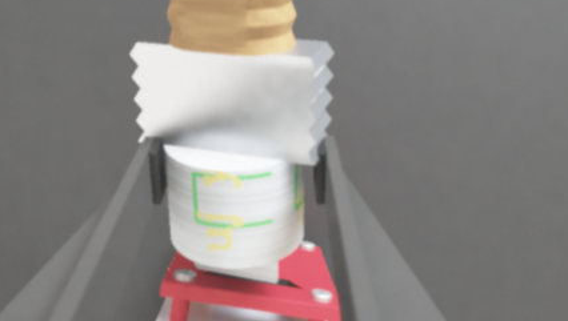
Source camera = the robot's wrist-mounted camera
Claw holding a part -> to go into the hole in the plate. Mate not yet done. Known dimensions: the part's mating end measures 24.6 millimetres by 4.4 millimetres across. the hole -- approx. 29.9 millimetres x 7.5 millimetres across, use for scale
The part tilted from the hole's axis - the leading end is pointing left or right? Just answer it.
right
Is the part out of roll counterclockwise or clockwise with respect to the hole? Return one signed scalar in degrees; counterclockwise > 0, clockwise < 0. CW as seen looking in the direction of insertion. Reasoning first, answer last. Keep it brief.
Across its leading end, its midline runs from x=202, y=264 to x=276, y=278
Matched to the hole, that would run from x=198, y=271 to x=278, y=271
So it's rolled about 18° clockwise
Final answer: -18
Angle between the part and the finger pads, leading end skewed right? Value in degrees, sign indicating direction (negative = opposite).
0
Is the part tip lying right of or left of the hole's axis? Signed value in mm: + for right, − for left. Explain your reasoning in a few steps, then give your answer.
Leading end at x=238, y=271, hole at x=253, y=277
Gap along the axis ≈ 3.9 mm
Pushed straight in, it lands at x=236, y=284
Its miss has a component of 15.4 px left
Scale that way ≈ 3.5 px/mm
Offset = 15.4 / 3.5 = 4.4 mm
Final answer: -4.4
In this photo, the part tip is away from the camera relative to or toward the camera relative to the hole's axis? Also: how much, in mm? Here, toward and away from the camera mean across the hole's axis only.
toward, 9.0 mm
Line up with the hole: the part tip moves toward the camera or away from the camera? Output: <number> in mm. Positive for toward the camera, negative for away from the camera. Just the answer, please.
-9.0
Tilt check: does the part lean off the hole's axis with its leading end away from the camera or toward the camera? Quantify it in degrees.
away, 18°
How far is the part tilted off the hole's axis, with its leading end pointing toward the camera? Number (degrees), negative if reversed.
-18
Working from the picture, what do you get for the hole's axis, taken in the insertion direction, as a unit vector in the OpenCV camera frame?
[-0.16, 0.98, 0.12]
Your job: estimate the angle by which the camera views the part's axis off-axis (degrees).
56°
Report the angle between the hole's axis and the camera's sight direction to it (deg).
73°
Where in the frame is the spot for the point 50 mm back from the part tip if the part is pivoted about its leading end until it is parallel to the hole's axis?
x=267, y=93
